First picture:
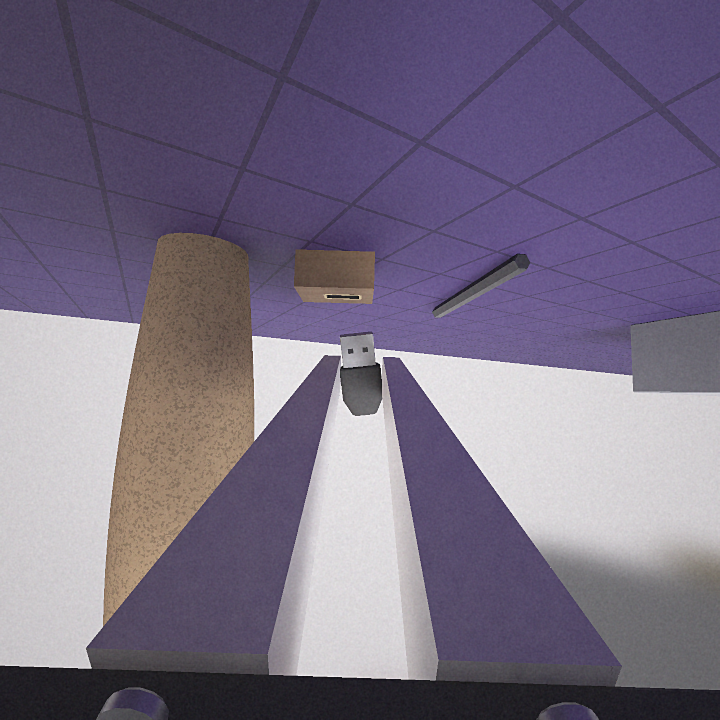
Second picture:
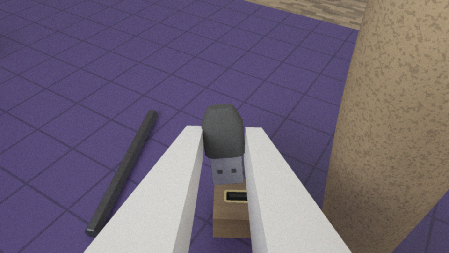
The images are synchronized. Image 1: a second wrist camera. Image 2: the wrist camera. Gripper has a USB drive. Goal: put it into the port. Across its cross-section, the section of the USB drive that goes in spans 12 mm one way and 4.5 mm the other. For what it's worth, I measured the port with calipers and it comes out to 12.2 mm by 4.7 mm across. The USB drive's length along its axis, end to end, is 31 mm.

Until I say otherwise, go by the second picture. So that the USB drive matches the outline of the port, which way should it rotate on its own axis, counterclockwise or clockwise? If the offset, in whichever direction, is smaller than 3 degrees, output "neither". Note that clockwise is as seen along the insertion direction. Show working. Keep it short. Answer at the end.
Across its tip, its midline runs from [213, 182] to [243, 180]
Matched to the port, that would run from [213, 182] to [243, 180]
So it's rolled about 0°
Answer: neither
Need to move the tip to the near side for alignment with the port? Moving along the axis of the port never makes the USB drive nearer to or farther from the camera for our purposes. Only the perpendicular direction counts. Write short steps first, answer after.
The second picture: tip at [228, 181], port at [240, 196]
The first picture: tip at [356, 333], port at [342, 296]
Let g be the gap along the axis, d the offset away from the second picture's camera, and s the offset to the right in the second picture
s ≈ -5.4 mm
In the second picture it looks 5.3 mm out along the axis: 0.62 g + 0.78 d + 0.02 s = 5.3
In the first picture it looks 13.1 mm out along the axis: 0.97 g + 0.26 d = 13.1
Solving: g = 14.8 mm, d = -4.8 mm
Answer: no
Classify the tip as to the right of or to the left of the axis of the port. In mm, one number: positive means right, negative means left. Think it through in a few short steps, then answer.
Tip at [228, 181], port at [240, 196]
Gap along the axis ≈ 14.9 mm
Pushed straight in, it lands at [227, 204]
Its miss has a component of 12.7 px left
Scale that way ≈ 2.37 px/mm
Offset = 12.7 / 2.37 = 5.4 mm
Answer: -5.4
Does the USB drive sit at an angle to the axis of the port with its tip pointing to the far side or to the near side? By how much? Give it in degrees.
19 degrees to the near side
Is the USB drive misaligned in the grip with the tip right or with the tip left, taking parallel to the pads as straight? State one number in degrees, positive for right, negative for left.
+7
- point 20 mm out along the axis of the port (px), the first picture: [341, 349]
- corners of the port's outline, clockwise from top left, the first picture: [326, 294], [358, 295], [358, 298], [327, 297]
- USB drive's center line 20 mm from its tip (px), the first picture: [361, 385]
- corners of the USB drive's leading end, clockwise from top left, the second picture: [213, 179], [243, 177], [243, 183], [212, 185]
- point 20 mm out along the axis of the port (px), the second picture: [243, 164]
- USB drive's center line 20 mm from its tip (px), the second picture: [223, 134]
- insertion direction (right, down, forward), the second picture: [-0.02, 0.75, 0.67]
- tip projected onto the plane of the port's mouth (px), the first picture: [357, 293]
